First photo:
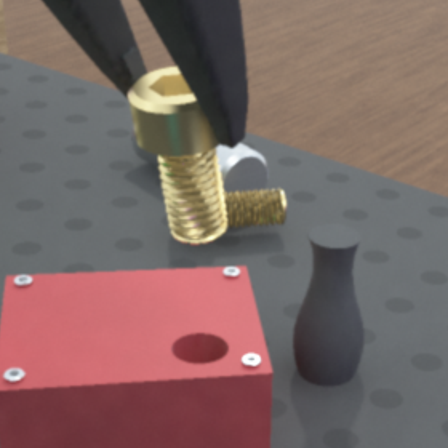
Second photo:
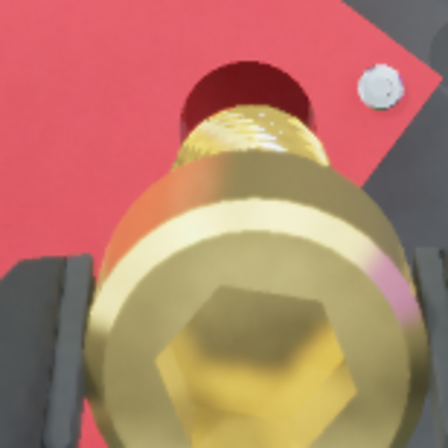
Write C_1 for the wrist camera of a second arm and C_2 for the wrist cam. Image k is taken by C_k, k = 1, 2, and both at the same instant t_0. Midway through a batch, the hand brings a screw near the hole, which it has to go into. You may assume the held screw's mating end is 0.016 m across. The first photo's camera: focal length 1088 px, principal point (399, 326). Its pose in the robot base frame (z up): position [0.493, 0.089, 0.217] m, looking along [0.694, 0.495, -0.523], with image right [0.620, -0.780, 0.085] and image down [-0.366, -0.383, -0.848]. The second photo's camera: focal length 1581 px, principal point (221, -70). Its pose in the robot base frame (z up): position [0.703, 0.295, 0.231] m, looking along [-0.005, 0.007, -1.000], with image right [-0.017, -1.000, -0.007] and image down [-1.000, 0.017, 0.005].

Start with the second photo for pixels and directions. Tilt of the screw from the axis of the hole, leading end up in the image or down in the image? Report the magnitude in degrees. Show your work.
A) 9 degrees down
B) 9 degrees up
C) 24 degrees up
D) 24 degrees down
Leading end at (251, 180)
30 mm back along its center line: (254, 300)
If it were straight, that would be at (256, 242)
The difference has a component of 58.8 px down in the image
At about 12.68 px/mm, that's 58.8 / 12.68 = 4.6 mm
Its back end leans asin(4.6 / 30) = 9° that way, so its leading end points up in the image
Answer: B
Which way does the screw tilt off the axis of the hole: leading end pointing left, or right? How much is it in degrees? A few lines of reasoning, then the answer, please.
Leading end at (251, 180)
30 mm back along its center line: (254, 300)
If it were straight, that would be at (256, 242)
The difference has a component of 2.0 px left
At about 12.7 px/mm, that's 2.0 / 12.7 = 0.2 mm
Its back end leans asin(0.2 / 30) = 0° that way
Answer: 0 degrees
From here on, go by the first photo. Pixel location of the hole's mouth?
(200, 348)
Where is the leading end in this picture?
(199, 229)
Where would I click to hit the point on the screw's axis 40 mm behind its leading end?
(178, 97)
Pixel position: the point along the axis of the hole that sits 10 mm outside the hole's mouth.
(199, 319)
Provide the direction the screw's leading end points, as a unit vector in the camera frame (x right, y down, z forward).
[0.02, 0.78, 0.62]
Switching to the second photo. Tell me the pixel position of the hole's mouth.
(247, 129)
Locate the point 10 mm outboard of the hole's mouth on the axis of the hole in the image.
(248, 140)
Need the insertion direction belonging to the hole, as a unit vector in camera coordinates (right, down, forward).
[0.01, -0.01, 1.00]
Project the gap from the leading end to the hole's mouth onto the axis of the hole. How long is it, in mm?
39.5 mm
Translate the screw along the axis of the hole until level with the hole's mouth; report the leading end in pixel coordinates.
(247, 127)
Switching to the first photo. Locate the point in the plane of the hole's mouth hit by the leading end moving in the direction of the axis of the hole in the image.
(200, 347)
